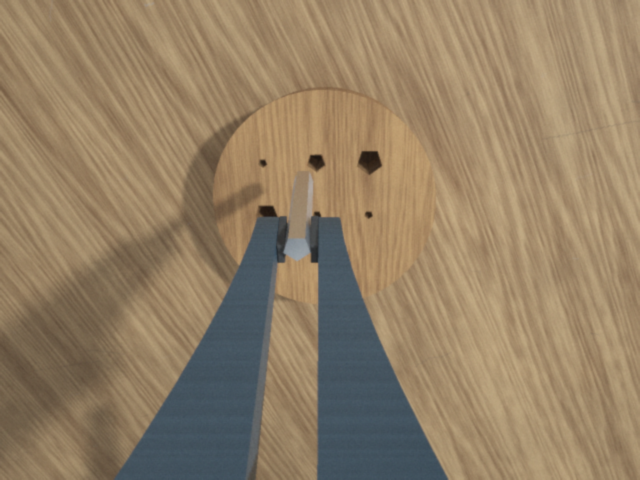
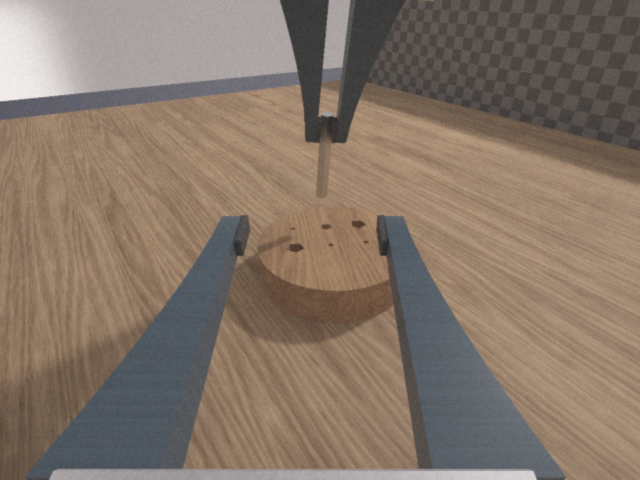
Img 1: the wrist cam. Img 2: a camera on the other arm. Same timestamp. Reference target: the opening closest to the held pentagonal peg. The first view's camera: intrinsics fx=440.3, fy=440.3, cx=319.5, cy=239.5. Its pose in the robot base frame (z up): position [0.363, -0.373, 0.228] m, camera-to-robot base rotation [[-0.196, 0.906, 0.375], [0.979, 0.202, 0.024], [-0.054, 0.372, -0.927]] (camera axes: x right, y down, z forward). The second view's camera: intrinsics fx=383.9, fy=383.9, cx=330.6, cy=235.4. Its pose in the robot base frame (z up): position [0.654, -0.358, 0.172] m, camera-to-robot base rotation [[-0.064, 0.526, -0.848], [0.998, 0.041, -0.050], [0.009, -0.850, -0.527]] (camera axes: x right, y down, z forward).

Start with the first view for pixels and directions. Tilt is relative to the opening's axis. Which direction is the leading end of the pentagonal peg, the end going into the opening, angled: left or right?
left
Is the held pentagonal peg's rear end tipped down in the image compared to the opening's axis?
yes
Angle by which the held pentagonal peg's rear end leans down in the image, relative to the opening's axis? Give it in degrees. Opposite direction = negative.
6
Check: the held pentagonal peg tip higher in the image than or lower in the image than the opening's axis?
lower
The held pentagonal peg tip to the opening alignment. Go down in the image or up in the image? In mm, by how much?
up, 1.1 mm
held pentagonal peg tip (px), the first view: (303, 178)
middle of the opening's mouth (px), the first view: (315, 162)
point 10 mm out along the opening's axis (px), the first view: (314, 167)
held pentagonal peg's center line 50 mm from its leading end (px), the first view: (298, 235)
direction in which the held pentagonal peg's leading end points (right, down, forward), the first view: [0.00, -0.47, 0.88]
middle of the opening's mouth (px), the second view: (325, 226)
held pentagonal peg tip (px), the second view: (321, 195)
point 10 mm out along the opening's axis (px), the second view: (325, 214)
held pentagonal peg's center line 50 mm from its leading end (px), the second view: (326, 127)
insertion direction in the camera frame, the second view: [-0.01, 0.85, 0.53]
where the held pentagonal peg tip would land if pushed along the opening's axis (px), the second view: (321, 227)
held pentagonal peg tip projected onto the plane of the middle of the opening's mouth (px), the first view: (308, 165)
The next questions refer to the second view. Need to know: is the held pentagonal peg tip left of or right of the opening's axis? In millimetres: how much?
left, 3.2 mm
